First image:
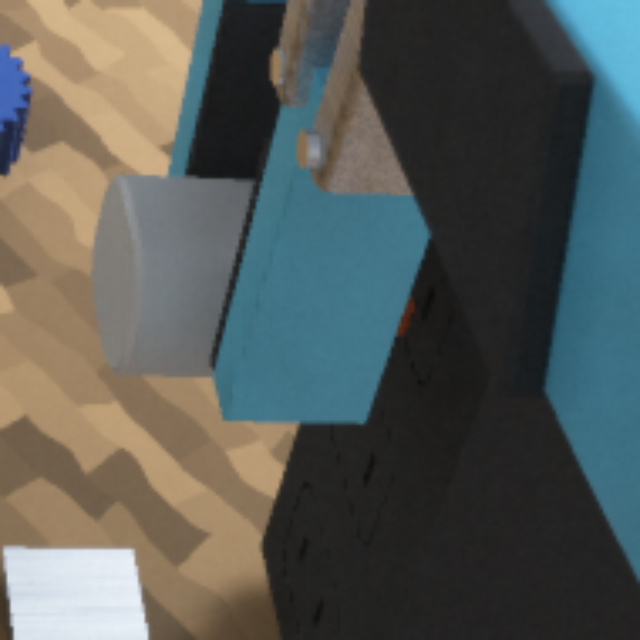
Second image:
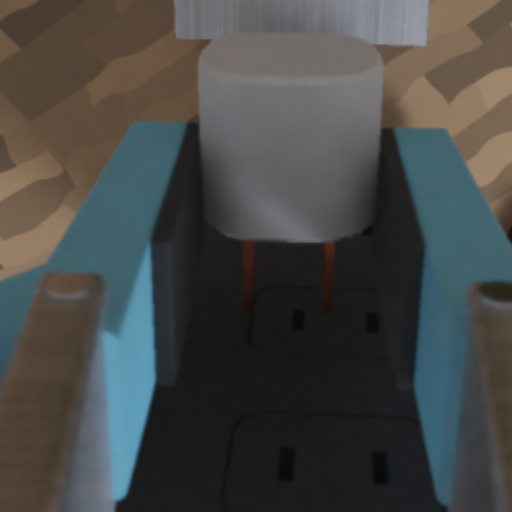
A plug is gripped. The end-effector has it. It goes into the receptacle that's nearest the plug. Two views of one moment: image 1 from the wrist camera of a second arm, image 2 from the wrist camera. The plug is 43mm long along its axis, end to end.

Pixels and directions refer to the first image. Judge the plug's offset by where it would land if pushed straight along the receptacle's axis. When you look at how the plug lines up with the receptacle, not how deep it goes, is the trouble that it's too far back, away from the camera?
No

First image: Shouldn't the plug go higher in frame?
Yes

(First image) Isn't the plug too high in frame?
No

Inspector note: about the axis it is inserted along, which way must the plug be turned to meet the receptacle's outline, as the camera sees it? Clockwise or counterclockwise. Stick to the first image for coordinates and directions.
clockwise

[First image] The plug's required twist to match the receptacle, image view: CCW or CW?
CW

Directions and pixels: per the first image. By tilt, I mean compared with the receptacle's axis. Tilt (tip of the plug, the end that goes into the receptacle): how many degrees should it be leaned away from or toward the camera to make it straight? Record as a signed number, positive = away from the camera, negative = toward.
-1.8°

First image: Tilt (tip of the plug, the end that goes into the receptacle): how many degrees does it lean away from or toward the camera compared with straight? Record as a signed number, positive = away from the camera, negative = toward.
1.8°
